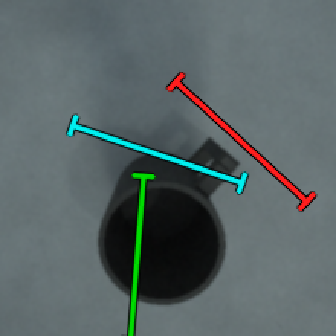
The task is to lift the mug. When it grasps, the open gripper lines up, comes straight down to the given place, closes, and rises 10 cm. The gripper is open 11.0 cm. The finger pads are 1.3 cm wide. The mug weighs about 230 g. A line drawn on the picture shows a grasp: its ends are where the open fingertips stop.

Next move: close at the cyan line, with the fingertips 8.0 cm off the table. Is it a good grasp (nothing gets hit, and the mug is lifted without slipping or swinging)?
Yes.
